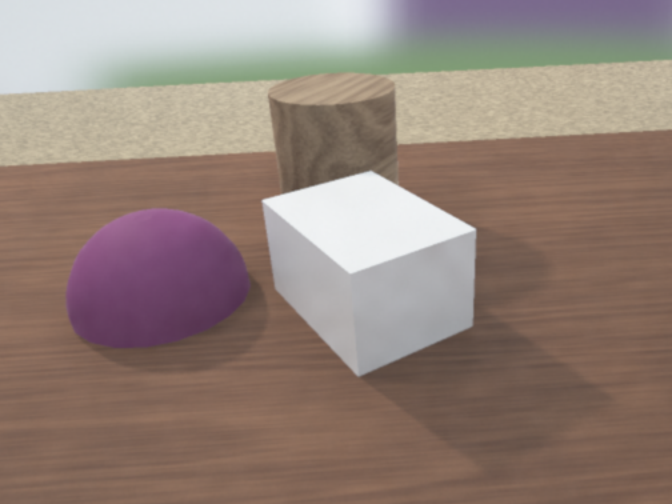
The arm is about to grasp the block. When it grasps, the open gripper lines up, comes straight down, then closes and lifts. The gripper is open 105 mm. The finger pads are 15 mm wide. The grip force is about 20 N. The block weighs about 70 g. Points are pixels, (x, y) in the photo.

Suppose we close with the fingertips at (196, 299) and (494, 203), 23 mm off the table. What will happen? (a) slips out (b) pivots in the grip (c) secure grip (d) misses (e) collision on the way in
c
